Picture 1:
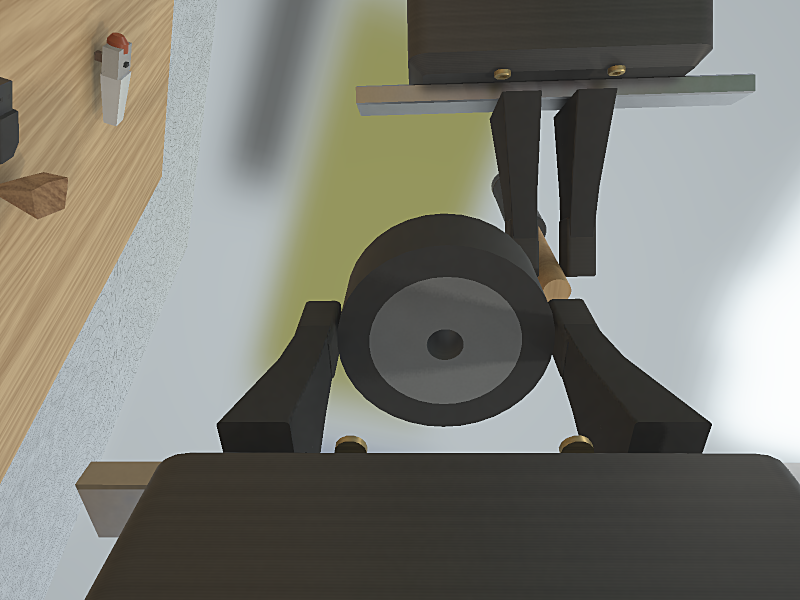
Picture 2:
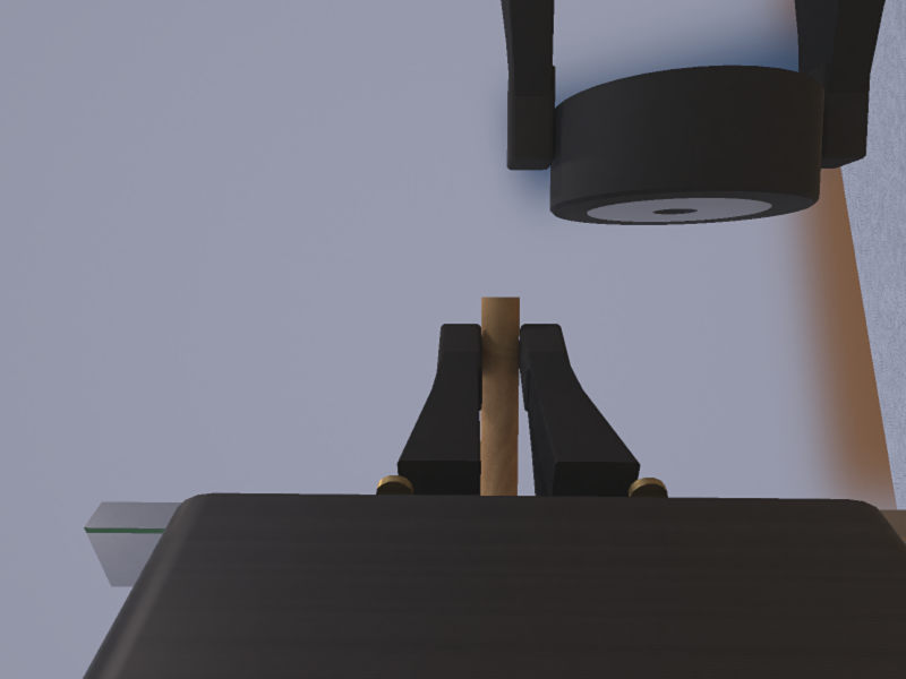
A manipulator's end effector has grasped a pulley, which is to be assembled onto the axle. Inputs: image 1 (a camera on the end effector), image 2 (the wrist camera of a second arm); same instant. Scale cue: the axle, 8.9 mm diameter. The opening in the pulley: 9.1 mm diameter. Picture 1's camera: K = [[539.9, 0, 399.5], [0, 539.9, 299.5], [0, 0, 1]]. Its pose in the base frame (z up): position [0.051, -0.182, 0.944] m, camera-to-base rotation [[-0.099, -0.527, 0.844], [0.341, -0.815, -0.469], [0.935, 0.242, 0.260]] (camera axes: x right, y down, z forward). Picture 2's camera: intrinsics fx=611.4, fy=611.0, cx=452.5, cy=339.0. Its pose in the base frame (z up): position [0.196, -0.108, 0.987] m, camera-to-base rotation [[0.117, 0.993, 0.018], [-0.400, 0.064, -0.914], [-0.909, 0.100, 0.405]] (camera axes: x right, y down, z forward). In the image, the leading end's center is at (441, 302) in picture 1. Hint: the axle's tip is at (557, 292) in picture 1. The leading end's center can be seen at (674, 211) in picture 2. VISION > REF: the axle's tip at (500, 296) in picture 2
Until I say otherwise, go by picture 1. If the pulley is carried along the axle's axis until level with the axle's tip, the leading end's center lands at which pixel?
(439, 273)
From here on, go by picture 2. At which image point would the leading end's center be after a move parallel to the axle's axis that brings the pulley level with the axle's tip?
(672, 297)
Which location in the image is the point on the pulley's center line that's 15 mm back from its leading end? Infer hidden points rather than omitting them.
(677, 140)
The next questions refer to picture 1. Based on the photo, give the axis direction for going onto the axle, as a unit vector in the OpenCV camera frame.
[0.03, -0.49, 0.87]
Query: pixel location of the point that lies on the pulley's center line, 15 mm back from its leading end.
(444, 331)
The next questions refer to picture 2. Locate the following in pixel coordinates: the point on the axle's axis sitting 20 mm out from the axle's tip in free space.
(501, 209)
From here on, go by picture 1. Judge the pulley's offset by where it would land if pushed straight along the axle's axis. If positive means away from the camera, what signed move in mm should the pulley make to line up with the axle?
+18 mm
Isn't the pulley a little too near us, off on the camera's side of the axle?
Yes
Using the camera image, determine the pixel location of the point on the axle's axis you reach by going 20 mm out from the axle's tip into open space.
(573, 325)
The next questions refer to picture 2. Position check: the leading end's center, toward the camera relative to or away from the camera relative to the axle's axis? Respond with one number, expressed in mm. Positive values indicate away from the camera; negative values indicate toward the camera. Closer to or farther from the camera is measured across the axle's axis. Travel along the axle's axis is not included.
-1
